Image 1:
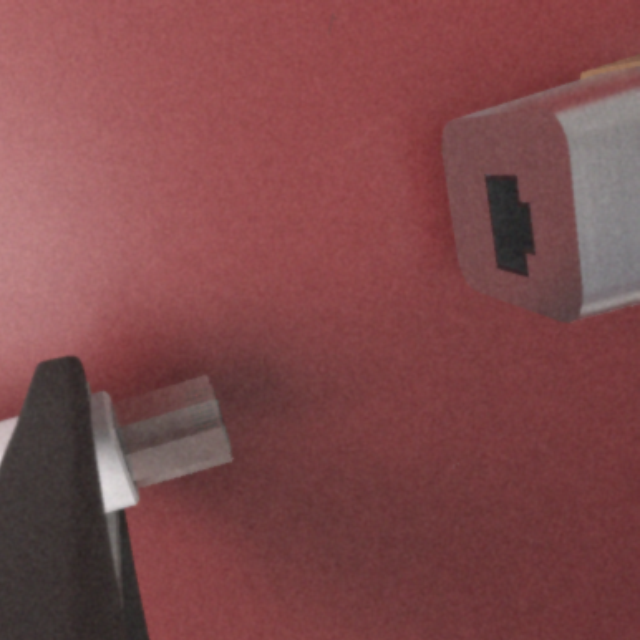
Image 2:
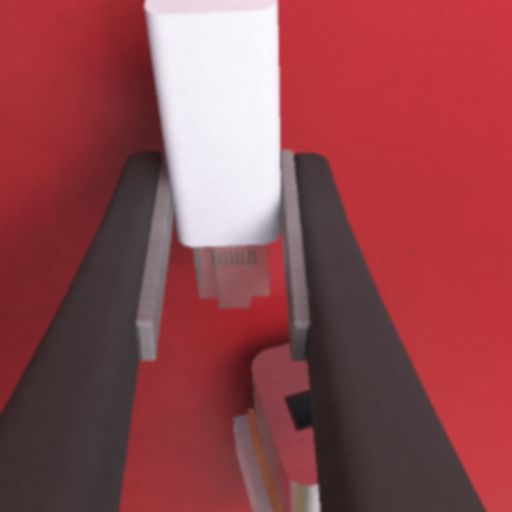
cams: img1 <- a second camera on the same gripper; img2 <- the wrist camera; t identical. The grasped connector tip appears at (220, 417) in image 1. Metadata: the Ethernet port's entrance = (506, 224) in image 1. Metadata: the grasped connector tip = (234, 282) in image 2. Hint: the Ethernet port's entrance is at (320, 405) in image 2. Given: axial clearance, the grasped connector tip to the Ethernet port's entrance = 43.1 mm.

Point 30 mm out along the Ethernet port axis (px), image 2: (322, 310)
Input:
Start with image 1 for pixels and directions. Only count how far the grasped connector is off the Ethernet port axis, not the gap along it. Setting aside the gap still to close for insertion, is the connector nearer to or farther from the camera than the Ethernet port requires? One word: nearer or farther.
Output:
farther
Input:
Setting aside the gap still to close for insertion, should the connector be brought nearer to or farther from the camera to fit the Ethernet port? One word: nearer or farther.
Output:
nearer
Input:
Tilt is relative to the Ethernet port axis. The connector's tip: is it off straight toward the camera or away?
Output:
Away, by 2°.
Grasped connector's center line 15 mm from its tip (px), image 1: (123, 446)
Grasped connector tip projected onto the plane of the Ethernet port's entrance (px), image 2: (247, 426)
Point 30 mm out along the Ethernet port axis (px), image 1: (285, 290)
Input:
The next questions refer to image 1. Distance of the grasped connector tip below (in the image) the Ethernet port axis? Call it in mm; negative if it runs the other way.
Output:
+15.0
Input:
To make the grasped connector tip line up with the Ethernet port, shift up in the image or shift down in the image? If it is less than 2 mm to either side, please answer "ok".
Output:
Up
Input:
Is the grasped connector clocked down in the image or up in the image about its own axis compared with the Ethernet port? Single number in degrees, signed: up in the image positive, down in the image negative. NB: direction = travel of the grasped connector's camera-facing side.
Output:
-15
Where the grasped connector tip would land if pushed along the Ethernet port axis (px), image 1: (520, 335)
